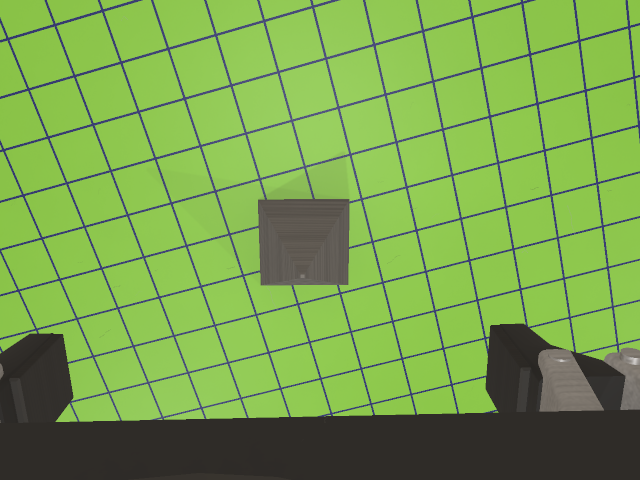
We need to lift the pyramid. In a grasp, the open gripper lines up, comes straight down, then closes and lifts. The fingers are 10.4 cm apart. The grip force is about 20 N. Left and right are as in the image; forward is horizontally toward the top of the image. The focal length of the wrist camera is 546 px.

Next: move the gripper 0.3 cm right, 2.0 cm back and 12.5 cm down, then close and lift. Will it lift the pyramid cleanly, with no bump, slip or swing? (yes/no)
yes

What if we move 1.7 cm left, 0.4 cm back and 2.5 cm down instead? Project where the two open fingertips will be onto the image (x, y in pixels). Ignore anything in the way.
(49, 335) and (402, 327)
